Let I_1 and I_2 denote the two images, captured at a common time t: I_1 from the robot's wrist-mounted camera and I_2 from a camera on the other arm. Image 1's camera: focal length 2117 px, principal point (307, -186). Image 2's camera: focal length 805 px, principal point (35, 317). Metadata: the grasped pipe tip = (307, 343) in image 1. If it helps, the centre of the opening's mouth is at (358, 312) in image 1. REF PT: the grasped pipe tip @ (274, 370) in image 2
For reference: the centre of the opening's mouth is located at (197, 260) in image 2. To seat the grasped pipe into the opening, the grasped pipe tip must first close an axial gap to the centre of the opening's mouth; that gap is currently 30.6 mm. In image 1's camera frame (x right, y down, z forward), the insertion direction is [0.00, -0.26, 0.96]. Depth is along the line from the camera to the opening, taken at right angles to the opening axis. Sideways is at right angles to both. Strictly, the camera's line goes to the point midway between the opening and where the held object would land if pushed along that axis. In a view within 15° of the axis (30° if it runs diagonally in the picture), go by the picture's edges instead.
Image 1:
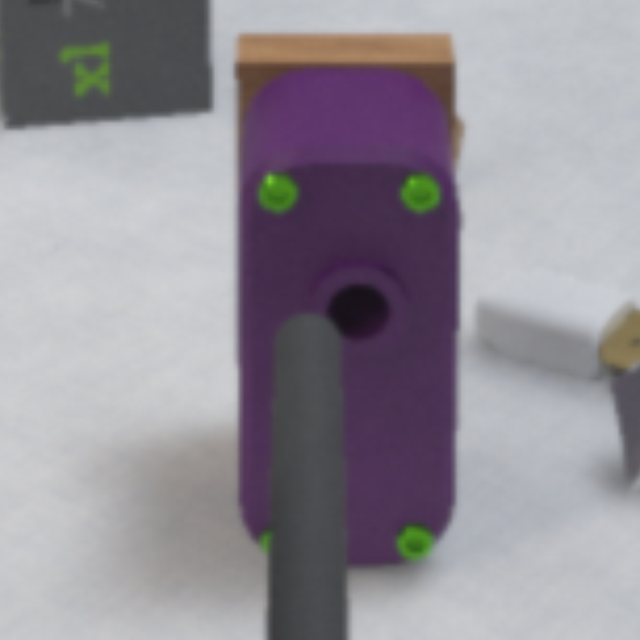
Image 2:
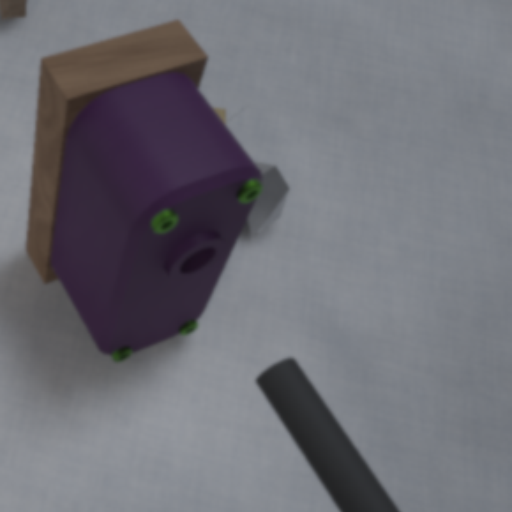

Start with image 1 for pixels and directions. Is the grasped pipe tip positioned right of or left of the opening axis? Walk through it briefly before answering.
Tip at (307, 343), opening at (358, 312)
Gap along the axis ≈ 30.6 mm
Pushed straight in, it lands at (307, 222)
Its miss has a component of 48.9 px left
Scale that way ≈ 7.8 px/mm
Offset = 48.9 / 7.8 = 6.3 mm
Answer: Left
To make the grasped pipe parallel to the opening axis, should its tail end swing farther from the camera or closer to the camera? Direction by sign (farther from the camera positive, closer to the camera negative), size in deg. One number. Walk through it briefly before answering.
Tip at (307, 343)
30 mm back along its center line: (307, 494)
If it were straight, that would be at (307, 494)
The difference has a component of 0.0 px farther from the camera
At about 8.81 px/mm, that's 0.0 / 8.81 = 0.0 mm
Its tail end leans asin(0.0 / 30) = 0° that way
Answer: 0
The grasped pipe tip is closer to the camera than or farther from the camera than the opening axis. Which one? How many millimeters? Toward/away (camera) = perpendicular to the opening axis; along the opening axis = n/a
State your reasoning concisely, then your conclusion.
Image 1: tip at (307, 343), opening at (358, 312)
Image 2: tip at (274, 370), opening at (197, 260)
Let g be the gap along the axis, d the offset away from image 1's camera, and s the offset to the right in image 1
s ≈ -6.3 mm
In image 1 it looks 3.2 mm out along the axis: 0.48 g + 0.88 d + 0.02 s = 3.2
In image 2 it looks 22.3 mm out along the axis: 0.92 g + 0.35 d + 0.19 s = 22.3
Solving: g = 30.4 mm, d = -12.8 mm
Answer: 12.8 mm closer
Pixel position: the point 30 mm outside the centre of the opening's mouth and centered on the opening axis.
(364, 439)
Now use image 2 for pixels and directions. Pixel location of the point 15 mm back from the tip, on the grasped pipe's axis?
(327, 448)
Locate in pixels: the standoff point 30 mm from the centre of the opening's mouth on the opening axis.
(281, 386)
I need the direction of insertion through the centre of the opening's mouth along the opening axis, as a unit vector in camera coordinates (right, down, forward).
[-0.42, -0.79, 0.44]
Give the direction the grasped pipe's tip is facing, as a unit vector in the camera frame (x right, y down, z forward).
[-0.42, -0.79, 0.44]
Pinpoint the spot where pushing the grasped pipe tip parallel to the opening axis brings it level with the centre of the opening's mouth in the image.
(183, 233)
